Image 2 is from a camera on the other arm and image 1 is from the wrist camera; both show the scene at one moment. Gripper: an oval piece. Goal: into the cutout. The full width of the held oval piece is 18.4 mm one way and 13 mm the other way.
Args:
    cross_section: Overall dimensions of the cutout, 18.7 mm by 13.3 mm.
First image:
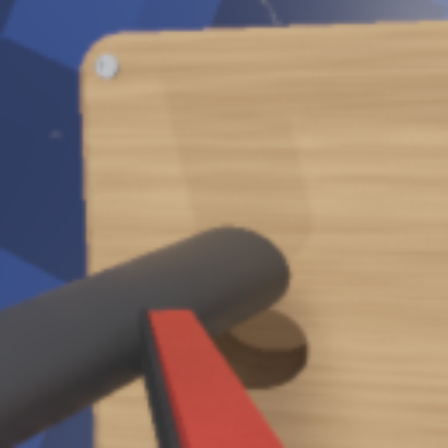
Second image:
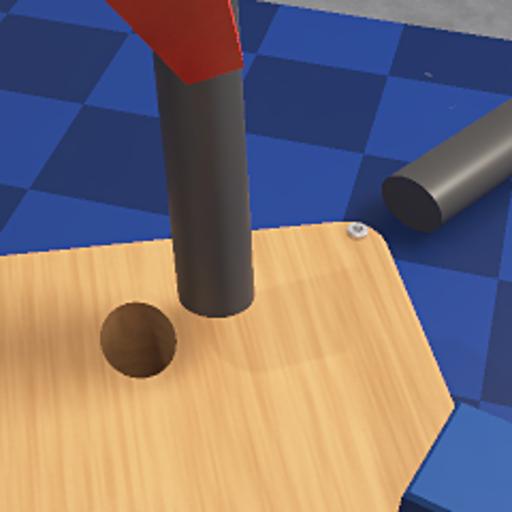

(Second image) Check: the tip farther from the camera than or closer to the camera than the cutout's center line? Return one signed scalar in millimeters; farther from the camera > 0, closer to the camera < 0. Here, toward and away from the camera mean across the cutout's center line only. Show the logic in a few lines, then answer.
The second image: tip at (216, 292), cutout at (138, 339)
The first image: tip at (235, 268), cutout at (250, 346)
Let g be the gap along the axis, d the offset away from the second image's camera, and s the offset to the right in the second image
s ≈ 13.6 mm
In the second image it looks 6.9 mm out along the axis: 0.7 g + 0.71 d - 0.04 s = 6.9
In the first image it looks -7.9 mm across the axis (right is positive): -0.89 d - 0.46 s = -7.9
Solving: g = 8.8 mm, d = 1.8 mm
Answer: 1.8
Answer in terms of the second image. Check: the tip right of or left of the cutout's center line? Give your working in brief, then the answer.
Tip at (216, 292), cutout at (138, 339)
Gap along the axis ≈ 8.8 mm
Pushed straight in, it lands at (215, 329)
Its miss has a component of 77.6 px right
Scale that way ≈ 5.71 px/mm
Offset = 77.6 / 5.71 = 13.6 mm
Answer: Right
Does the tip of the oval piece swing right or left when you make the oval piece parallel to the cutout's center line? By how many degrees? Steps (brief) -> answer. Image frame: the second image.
Tip at (216, 292)
30 mm back along its center line: (201, 116)
If it were straight, that would be at (217, 141)
The difference has a component of 13.6 px left
At about 6.68 px/mm, that's 13.6 / 6.68 = 2.0 mm
Its tail end leans asin(2.0 / 30) = 4° that way, so its tip points right
Answer: Left, 4°
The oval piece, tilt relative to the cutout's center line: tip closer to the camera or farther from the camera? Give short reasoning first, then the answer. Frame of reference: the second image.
Tip at (216, 292)
30 mm back along its center line: (201, 116)
If it were straight, that would be at (217, 141)
The difference has a component of 33.3 px farther from the camera
At about 3.92 px/mm, that's 33.3 / 3.92 = 8.5 mm
Its tail end leans asin(8.5 / 30) = 16° that way, so its tip points closer to the camera
Answer: Closer
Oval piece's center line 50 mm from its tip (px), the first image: (48, 355)
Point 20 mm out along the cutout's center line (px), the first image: (228, 381)
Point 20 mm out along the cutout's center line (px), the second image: (131, 250)
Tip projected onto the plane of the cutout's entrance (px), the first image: (244, 258)
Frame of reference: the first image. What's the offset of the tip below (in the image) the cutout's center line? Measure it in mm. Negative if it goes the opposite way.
-13.7
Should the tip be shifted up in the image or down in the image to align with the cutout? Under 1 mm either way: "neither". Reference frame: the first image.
Down
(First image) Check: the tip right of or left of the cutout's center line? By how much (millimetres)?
Left, 0.6 mm
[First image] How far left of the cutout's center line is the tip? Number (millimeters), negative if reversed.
0.6
